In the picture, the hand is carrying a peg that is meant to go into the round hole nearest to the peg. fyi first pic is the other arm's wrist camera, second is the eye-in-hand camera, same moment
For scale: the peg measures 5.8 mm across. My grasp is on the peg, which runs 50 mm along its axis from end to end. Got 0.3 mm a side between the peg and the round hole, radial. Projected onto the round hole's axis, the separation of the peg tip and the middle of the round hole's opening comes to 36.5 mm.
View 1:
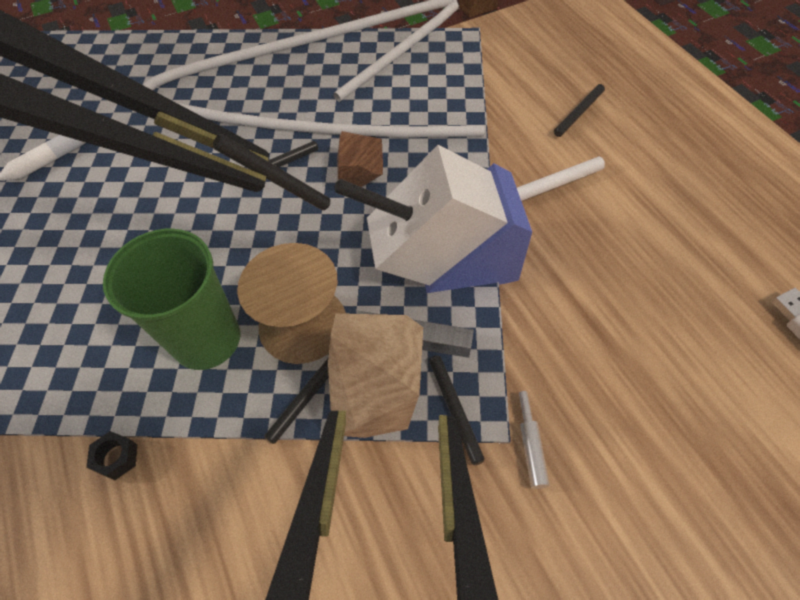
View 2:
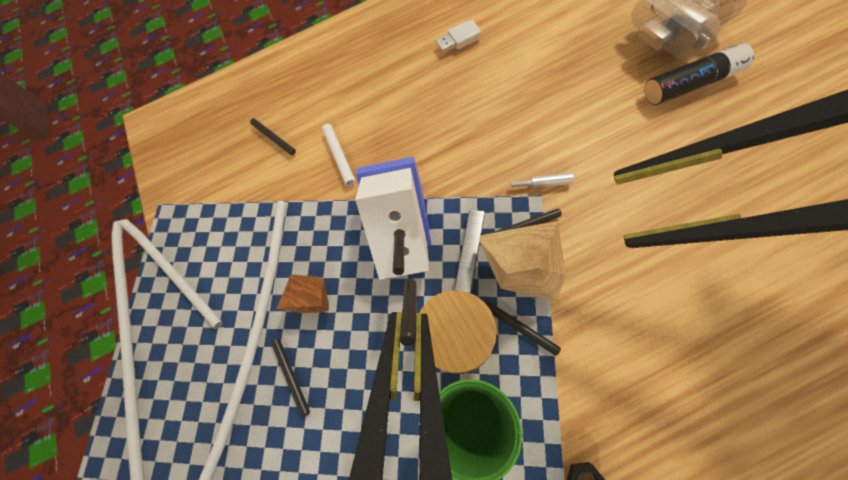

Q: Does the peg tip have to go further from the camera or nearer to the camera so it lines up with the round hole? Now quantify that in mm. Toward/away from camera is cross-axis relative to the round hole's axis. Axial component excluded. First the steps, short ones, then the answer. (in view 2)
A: View 2: tip at [410, 283], round hole at [403, 252]
View 1: tip at [326, 204], round hole at [392, 228]
Let g be the gap along the axis, d the offset away from view 2's camera, and s the offset to the right in view 2
s ≈ 3.4 mm
In view 2 it looks 15.0 mm out along the axis: 0.52 g + 0.85 d - 0.01 s = 15.0
In view 1 it looks 27.5 mm out along the axis: 0.84 g + 0.44 d - 0.32 s = 27.5
Solving: g = 36.4 mm, d = -4.6 mm
=> 4.6 mm further
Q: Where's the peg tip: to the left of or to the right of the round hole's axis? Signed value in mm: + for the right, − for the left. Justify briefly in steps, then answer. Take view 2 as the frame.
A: Tip at [410, 283], round hole at [403, 252]
Gap along the axis ≈ 36.5 mm
Pushed straight in, it lands at [409, 245]
Its miss has a component of 6.1 px to the right
Scale that way ≈ 1.77 px/mm
Offset = 6.1 / 1.77 = 3.4 mm
=> +3.4
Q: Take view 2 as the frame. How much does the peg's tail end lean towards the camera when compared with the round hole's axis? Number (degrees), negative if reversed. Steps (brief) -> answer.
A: If it were straight, the peg would be seen about 36° from end-on
It's seen about 24° from end-on
Its tail end leans 36 - 24 = 12° nearer to the camera, so its tip points further from the camera
=> +12
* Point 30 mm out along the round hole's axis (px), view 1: [334, 207]
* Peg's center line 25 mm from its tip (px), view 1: [276, 175]
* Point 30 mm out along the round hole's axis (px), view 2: [403, 283]
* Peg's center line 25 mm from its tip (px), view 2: [409, 307]
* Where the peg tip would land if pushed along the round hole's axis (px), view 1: [398, 231]
